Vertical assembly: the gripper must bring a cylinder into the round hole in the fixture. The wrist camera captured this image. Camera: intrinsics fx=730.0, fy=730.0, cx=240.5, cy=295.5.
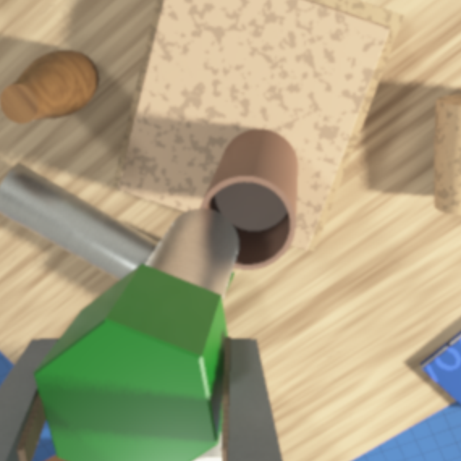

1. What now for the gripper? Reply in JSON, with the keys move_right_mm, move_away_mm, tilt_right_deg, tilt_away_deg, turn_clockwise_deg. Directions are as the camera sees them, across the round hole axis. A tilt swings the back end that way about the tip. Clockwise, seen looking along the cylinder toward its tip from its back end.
{"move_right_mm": 11.6, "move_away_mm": -10.3, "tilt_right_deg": 1, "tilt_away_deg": 3, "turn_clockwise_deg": 0}
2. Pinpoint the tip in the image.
[202, 243]
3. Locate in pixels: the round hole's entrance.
[246, 224]
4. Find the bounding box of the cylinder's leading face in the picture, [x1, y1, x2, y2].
[166, 208, 238, 277]
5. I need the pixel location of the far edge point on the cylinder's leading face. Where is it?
[192, 276]
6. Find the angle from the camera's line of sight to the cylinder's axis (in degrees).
19 degrees
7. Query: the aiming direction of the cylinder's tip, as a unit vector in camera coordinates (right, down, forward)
[0.09, -0.36, 0.93]
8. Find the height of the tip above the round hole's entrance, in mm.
1 mm
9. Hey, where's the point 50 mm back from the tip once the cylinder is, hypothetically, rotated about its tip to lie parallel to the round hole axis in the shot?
[177, 310]
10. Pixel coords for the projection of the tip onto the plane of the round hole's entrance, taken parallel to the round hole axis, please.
[202, 242]
